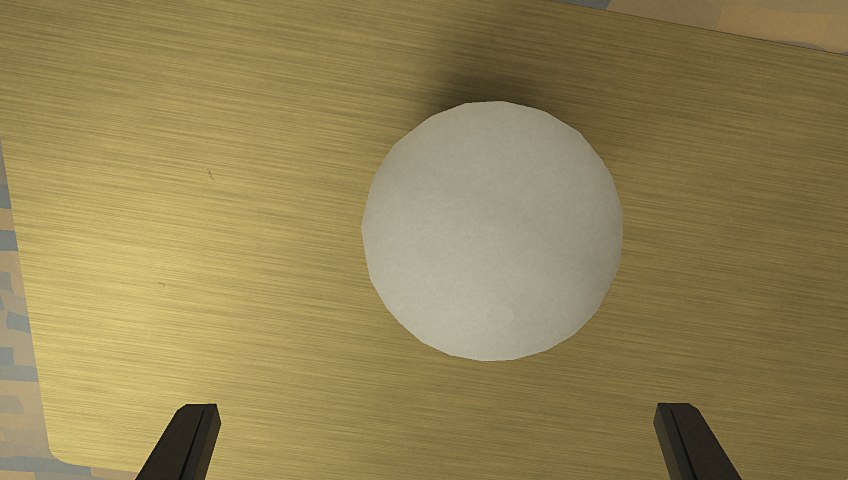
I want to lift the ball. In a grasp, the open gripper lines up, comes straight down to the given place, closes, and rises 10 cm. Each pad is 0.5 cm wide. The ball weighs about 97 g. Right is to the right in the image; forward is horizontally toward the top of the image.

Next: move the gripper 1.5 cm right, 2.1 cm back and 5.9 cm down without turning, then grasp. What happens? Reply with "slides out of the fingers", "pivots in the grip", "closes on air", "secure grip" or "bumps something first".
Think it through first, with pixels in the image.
Open fingertips: (351, 287) and (644, 285)
Their height above the table: 5.5 cm
Way in: clear.
The fingers overlap it by 1.3 cm from their tips.
They meet a corner or a slope.
That's too steep for friction to hold.
Answer: slides out of the fingers

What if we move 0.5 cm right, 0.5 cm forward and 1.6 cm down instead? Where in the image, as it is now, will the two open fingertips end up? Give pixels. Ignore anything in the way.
(263, 325) and (664, 323)
